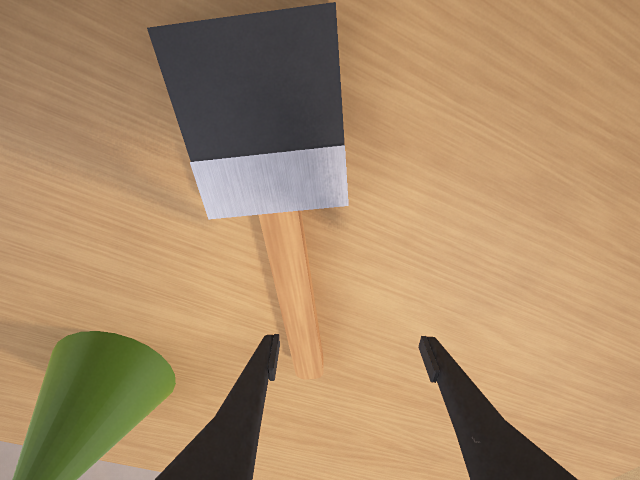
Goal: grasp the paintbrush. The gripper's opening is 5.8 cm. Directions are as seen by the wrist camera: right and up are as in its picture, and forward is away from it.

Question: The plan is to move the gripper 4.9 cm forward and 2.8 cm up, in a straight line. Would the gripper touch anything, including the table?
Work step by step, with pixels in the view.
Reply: Path of the gripper's tip: (349, 340) to (341, 263)
Height above the table: 4.7 cm to -0.9 cm
After 3.6 cm, a finger hits the paintbrush at (284, 280).
Answer: Yes

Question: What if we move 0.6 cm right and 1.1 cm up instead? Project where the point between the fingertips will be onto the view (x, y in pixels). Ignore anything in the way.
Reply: (363, 313)

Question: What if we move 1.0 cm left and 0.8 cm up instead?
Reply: (326, 321)
